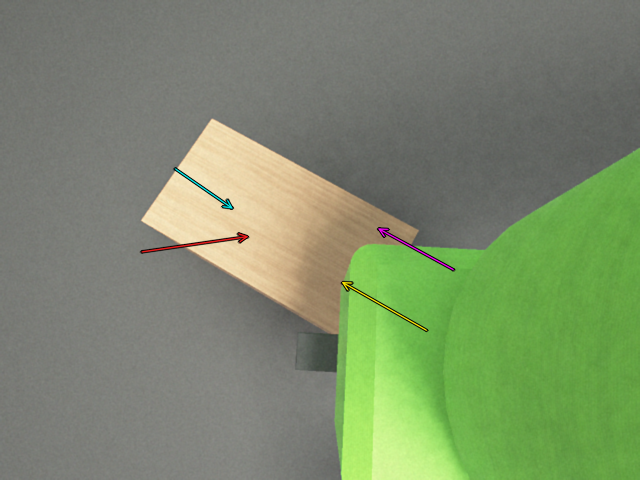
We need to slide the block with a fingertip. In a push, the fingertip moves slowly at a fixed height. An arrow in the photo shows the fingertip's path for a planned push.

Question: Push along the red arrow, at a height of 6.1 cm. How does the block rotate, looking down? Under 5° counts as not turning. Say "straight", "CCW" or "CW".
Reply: CW
